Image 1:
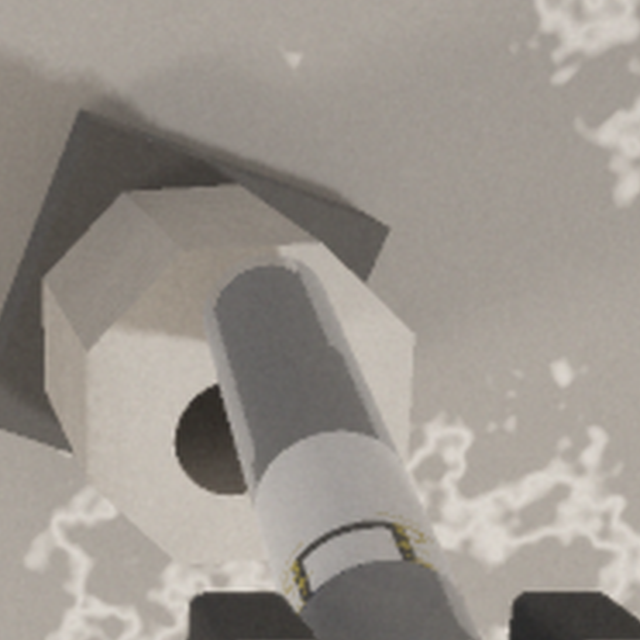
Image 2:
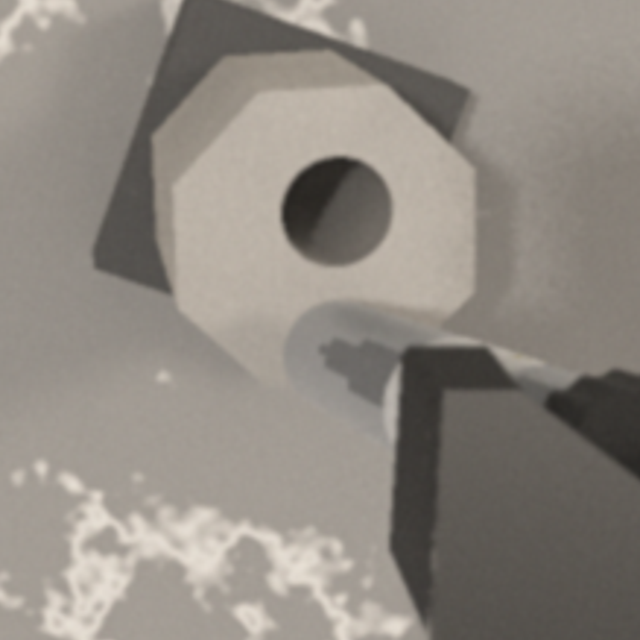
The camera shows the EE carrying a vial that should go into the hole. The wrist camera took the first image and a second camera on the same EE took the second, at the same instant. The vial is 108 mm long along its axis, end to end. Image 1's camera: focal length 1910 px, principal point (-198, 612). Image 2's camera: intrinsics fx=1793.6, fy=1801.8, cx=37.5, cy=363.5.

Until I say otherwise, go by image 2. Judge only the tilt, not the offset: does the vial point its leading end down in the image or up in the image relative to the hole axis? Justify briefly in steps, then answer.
Leading end at (335, 354)
30 mm back along its center line: (394, 380)
If it were straight, that would be at (373, 417)
The difference has a component of 35.7 px up in the image
At about 7.84 px/mm, that's 35.7 / 7.84 = 4.6 mm
Its tail end leans asin(4.6 / 30) = 9° that way, so its leading end points down in the image
So: down

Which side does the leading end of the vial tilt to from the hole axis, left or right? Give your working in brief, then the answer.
Leading end at (335, 354)
30 mm back along its center line: (394, 380)
If it were straight, that would be at (373, 417)
The difference has a component of 18.9 px right
At about 8.13 px/mm, that's 18.9 / 8.13 = 2.3 mm
Its tail end leans asin(2.3 / 30) = 4° that way, so its leading end points left
So: left

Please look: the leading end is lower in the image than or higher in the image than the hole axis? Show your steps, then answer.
Leading end at (335, 354), hole at (336, 212)
Gap along the axis ≈ 7.9 mm
Pushed straight in, it lands at (327, 340)
Its miss has a component of 128.1 px down in the image
Scale that way ≈ 6.9 px/mm
Offset = 128.1 / 6.9 = 18.6 mm
So: lower
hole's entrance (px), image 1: (234, 437)
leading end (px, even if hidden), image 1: (264, 310)
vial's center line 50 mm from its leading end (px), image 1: (327, 486)
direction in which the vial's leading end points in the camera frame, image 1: [0.08, -0.49, 0.87]
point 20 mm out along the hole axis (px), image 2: (360, 240)
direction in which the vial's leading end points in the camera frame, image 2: [-0.07, -0.11, 0.99]
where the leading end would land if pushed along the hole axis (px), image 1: (250, 297)

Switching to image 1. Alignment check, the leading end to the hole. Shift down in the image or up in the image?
down

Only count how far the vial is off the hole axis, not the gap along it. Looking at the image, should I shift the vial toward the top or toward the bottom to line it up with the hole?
Shift it toward the bottom of the image.

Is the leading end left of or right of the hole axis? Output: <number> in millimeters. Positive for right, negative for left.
0.6
